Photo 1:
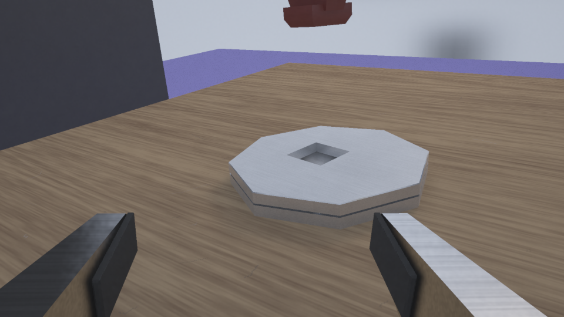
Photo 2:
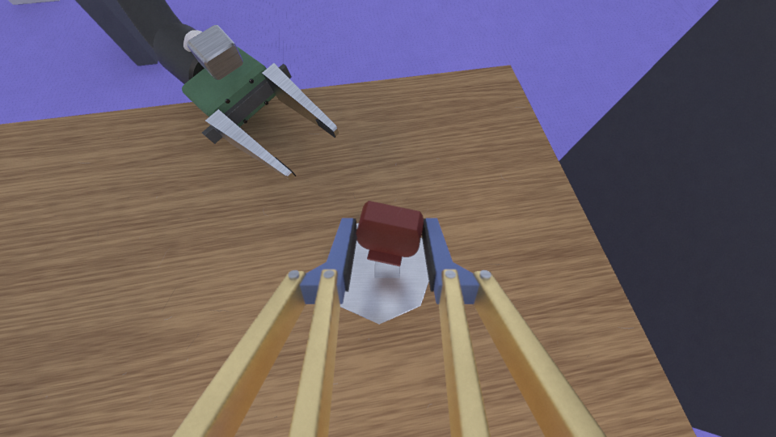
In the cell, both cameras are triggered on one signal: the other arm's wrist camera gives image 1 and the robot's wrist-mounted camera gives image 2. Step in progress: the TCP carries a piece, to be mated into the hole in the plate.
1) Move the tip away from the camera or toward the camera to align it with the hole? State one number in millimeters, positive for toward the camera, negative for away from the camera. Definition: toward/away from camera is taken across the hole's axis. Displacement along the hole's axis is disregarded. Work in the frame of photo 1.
2

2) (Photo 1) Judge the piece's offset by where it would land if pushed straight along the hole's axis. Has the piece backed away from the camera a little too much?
Yes

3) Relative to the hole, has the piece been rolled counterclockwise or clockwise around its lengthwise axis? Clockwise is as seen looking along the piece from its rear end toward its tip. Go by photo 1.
Clockwise

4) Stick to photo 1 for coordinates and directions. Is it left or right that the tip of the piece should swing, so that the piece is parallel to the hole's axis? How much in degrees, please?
Left, 0.8°

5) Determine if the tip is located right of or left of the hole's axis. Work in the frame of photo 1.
Right

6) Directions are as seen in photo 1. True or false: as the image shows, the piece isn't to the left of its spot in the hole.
True

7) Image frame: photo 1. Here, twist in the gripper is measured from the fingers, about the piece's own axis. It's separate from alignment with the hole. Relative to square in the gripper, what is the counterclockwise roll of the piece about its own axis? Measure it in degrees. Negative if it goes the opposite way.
-11.6
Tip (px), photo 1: (317,25)
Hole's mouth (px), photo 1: (318,153)
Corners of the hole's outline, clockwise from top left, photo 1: (286,155), (316,142), (350,151), (320,165)
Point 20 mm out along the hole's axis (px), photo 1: (317,118)
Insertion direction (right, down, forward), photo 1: [0.06, 0.92, 0.38]
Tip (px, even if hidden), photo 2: (386,248)
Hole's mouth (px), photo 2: (387,265)
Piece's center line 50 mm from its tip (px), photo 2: (390,226)
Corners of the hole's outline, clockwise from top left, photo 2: (375,253), (399,253), (400,278), (374,278)
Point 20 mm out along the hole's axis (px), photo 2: (387,260)
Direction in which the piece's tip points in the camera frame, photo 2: [-0.05, 0.36, 0.93]
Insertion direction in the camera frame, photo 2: [0.00, 0.40, 0.92]
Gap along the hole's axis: 67 mm
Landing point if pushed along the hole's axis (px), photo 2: (387,268)
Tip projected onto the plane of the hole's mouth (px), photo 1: (321,151)
